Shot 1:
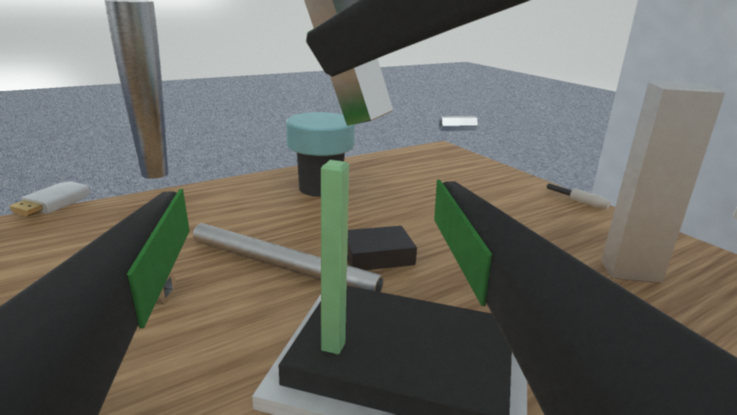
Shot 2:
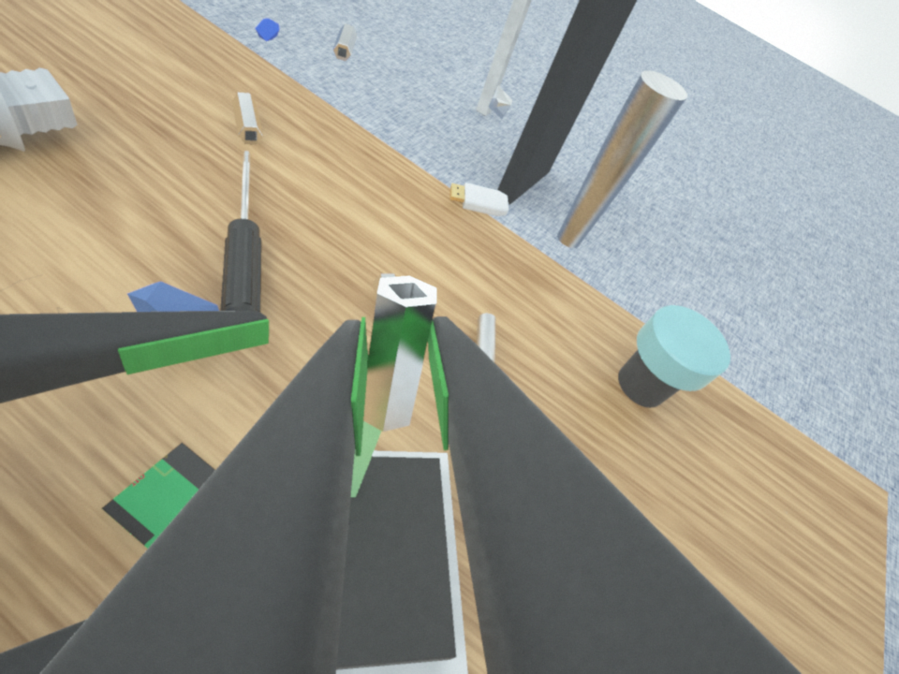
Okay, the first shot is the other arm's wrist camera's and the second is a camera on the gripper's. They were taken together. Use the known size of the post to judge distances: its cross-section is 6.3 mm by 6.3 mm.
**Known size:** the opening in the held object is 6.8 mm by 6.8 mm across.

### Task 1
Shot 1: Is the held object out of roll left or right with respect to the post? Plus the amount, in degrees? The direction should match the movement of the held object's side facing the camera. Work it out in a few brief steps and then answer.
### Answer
Across its leading end, its midline runs from (346, 124) to (392, 109)
Matched to the post, that would run from (348, 122) to (391, 110)
So it's rolled about 21° right
=> right, 21°
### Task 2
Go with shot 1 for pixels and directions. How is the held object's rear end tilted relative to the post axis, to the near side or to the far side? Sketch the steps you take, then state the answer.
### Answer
If it were straight, the held object would be seen about 76° from end-on
It's seen about 81° from end-on
Its rear end leans 81 - 76 = 5° to the far side, so its leading end points to the near side
=> far side
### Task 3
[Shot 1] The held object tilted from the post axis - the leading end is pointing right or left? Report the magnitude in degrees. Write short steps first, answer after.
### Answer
Leading end at (369, 116)
20 mm back along its center line: (344, 39)
If it were straight, that would be at (372, 35)
The difference has a component of 28.1 px left
At about 4.09 px/mm, that's 28.1 / 4.09 = 6.9 mm
Its rear end leans asin(6.9 / 20) = 20° that way, so its leading end points right
=> right, 20°
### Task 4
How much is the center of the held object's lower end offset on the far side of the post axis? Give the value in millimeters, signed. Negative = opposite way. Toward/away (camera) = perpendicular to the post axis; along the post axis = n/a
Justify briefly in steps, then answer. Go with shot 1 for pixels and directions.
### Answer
Shot 1: leading end at (369, 116), post at (335, 163)
Shot 2: leading end at (385, 413), post at (375, 407)
Let g be the gap along the axis, d the offset away from shot 1's camera, and s the offset to the right in shot 1
s ≈ 8.8 mm
In shot 1 it looks 12.2 mm out along the axis: 0.94 g + 0.33 d - 0.01 s = 12.2
In shot 2 it looks 2.7 mm across the axis (right is positive): 0.82 d + 0.57 s = 2.7
Solving: g = 14.1 mm, d = -2.8 mm
=> -2.8
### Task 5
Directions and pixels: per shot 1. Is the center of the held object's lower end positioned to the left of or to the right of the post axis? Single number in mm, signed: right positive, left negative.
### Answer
8.8
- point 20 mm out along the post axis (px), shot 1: (335, 89)
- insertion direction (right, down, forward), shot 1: [-0.04, 0.91, 0.41]
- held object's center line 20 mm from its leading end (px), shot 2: (397, 347)
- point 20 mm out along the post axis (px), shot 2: (389, 368)
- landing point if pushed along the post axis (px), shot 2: (376, 437)
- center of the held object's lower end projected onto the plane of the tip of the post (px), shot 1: (367, 167)
